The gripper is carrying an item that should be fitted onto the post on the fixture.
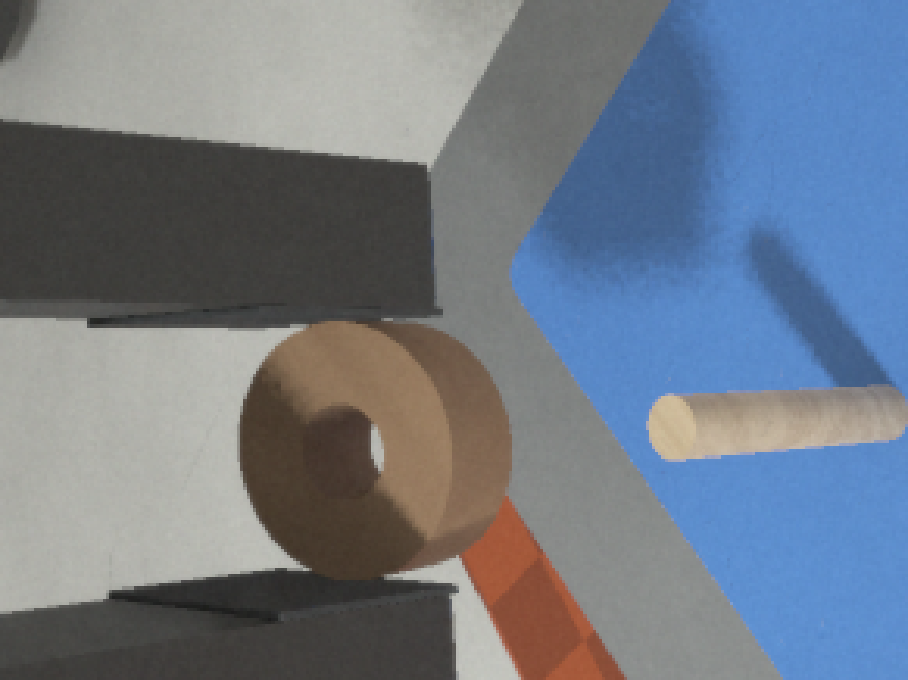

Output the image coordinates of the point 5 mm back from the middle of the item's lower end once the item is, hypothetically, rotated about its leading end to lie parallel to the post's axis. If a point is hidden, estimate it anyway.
x=356, y=448
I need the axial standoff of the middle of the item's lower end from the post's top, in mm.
29 mm
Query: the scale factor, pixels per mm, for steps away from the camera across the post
7.6
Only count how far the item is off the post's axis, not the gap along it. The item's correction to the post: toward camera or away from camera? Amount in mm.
Toward camera, 1 mm.
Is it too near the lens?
No
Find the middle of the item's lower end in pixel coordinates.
x=409, y=445
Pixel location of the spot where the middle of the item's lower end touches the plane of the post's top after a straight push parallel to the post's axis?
x=661, y=428
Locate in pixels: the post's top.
x=671, y=427
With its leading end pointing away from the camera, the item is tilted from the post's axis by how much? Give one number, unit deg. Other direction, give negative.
17
